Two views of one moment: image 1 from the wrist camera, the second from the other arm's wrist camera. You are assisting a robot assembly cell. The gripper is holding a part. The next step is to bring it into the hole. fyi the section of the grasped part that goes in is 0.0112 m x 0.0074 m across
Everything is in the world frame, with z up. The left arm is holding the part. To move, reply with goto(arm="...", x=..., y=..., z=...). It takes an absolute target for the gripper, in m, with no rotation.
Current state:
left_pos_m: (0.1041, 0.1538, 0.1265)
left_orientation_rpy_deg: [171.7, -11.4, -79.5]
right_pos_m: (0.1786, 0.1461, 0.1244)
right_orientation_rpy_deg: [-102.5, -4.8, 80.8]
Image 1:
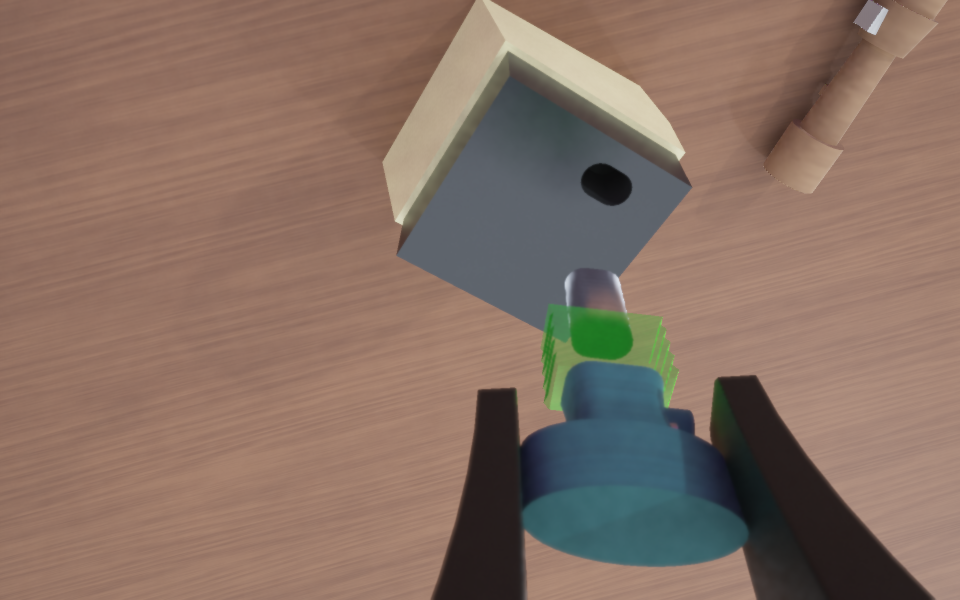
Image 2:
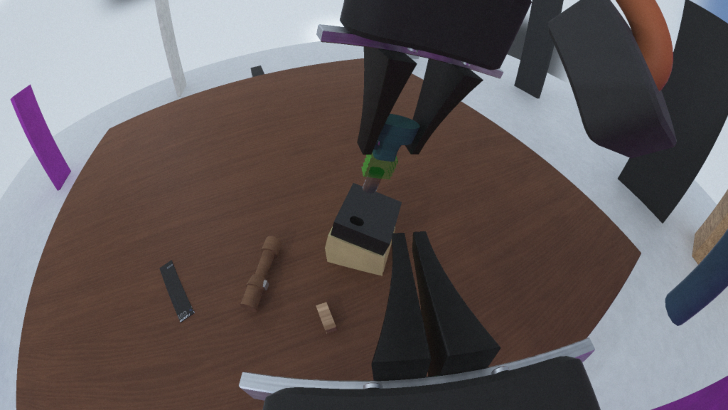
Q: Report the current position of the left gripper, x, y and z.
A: (0.1041, 0.1538, 0.1265)
